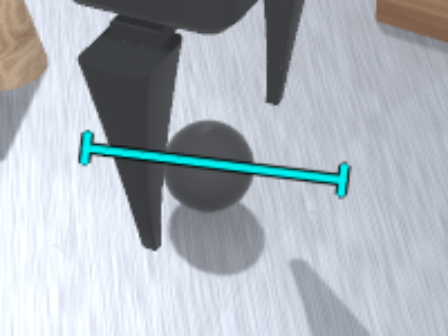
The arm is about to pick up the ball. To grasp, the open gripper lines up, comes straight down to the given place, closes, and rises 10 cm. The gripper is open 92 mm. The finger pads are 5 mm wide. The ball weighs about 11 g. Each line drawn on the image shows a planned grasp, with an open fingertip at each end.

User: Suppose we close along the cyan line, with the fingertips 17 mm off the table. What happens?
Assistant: It's held firmly, and lifts cleanly.
